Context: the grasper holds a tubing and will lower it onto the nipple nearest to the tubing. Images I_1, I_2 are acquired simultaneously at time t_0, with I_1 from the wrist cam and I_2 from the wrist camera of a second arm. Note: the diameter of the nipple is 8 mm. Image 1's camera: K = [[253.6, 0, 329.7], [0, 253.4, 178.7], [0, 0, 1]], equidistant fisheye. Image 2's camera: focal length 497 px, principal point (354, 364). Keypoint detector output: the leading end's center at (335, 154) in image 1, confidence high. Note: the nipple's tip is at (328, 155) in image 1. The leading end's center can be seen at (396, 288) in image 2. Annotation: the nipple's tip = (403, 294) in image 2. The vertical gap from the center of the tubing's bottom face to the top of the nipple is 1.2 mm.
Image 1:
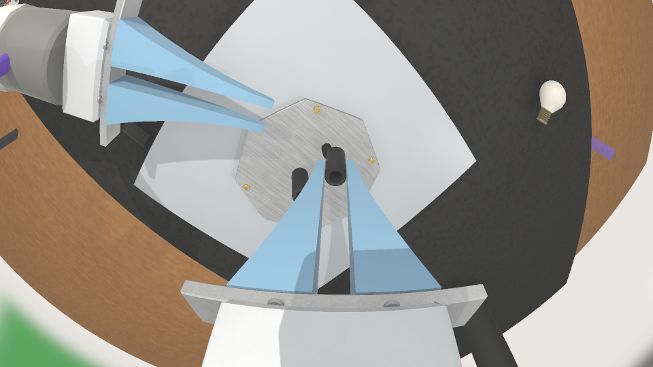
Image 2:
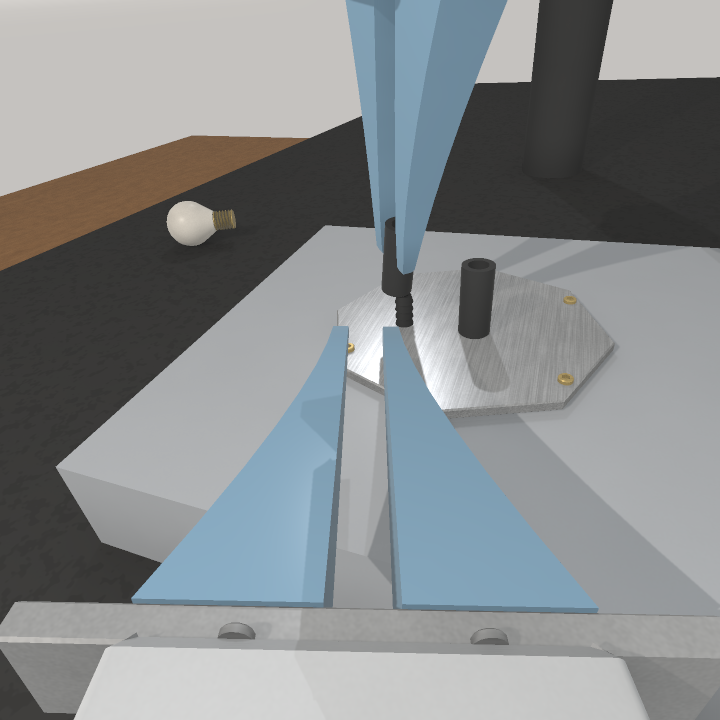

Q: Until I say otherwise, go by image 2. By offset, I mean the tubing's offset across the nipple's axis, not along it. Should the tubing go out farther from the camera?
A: No
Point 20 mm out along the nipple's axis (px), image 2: (403, 250)
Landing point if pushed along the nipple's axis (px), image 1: (335, 154)
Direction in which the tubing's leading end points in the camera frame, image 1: [0.02, -0.53, 0.85]
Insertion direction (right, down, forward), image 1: [-0.14, -0.50, 0.85]
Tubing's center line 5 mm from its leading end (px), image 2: (397, 278)
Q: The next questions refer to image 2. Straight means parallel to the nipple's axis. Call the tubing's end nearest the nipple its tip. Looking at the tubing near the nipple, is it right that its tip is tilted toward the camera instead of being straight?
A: No
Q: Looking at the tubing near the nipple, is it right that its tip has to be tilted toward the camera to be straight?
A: Yes
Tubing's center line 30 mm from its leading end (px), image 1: (335, 176)
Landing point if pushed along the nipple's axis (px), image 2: (396, 291)
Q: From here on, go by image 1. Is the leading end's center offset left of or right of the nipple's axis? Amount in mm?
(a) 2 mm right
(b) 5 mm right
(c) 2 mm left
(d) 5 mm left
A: b
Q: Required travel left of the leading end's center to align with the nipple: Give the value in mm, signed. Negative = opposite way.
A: 5
